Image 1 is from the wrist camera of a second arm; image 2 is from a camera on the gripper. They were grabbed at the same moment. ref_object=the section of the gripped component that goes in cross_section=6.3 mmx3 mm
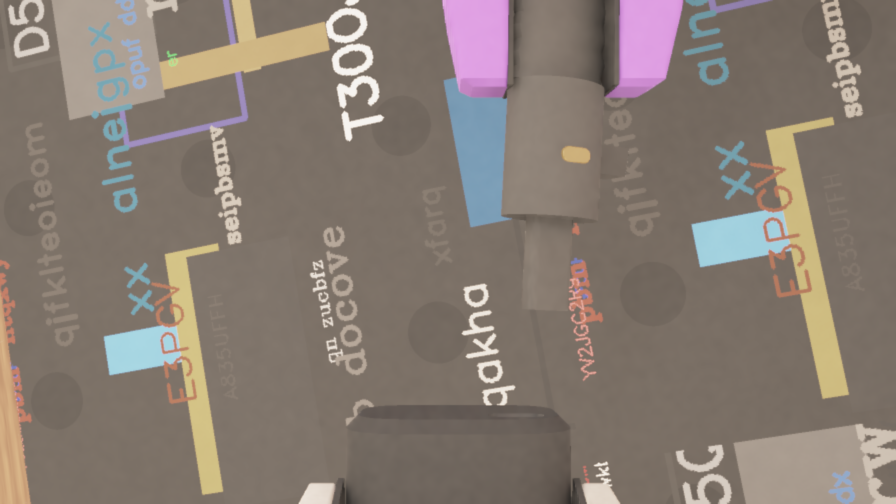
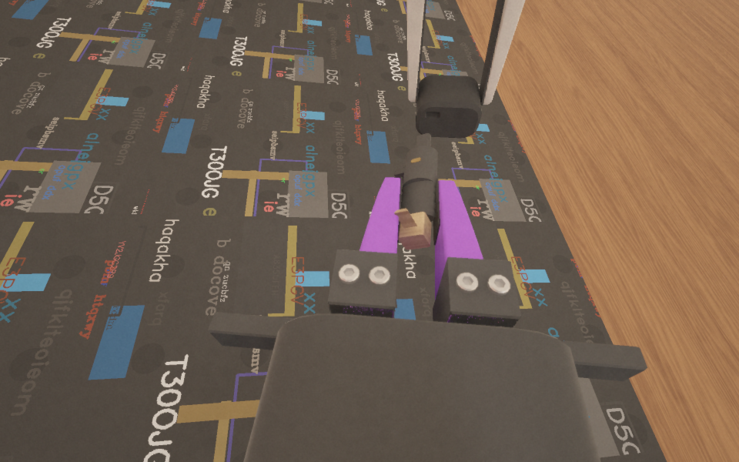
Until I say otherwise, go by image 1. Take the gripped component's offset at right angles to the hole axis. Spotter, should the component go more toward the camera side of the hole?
Yes
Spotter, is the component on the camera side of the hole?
No
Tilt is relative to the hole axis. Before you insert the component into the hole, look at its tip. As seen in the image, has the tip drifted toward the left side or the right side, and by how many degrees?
The left side, 3 degrees
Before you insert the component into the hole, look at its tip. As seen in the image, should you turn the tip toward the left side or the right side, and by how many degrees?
The right side, 3 degrees
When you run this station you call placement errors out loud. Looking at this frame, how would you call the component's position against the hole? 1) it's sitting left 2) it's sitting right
2
